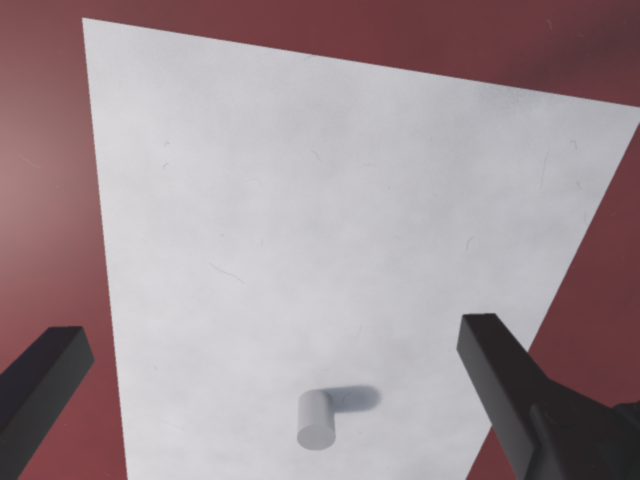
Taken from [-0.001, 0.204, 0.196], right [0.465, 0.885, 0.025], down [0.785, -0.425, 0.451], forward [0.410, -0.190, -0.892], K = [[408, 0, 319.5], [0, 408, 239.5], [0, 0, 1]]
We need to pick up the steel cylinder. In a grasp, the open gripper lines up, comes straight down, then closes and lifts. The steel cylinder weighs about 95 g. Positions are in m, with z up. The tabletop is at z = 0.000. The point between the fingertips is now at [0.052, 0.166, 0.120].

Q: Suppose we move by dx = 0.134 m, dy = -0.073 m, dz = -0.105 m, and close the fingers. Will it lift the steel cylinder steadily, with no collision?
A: Yes.

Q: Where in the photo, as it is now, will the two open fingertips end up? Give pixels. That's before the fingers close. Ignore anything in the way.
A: [225, 418] and [363, 413]

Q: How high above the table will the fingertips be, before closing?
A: 0.015 m
